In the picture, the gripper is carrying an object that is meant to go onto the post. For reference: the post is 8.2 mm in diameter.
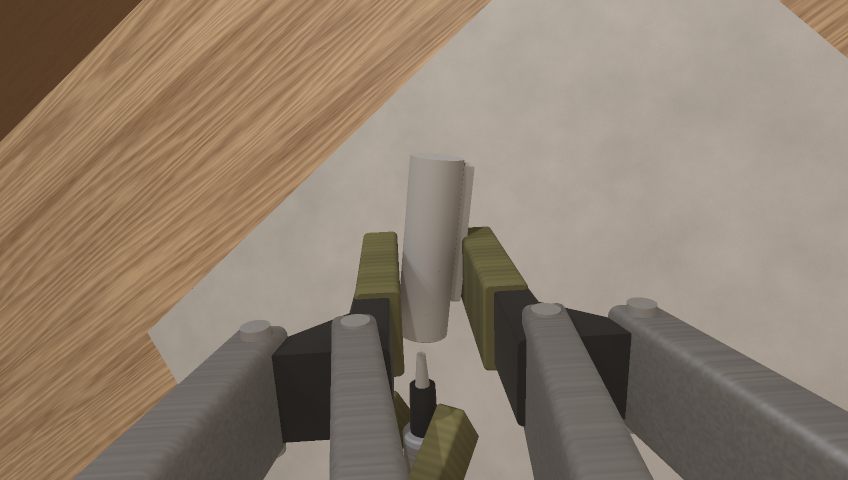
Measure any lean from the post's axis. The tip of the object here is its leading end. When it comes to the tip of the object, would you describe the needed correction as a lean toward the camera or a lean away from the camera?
Away

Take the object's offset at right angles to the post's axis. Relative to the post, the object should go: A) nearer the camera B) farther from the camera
B

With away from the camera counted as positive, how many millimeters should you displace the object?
14 mm

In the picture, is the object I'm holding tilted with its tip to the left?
Yes

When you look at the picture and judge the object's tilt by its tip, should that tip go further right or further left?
The tip should go further right.
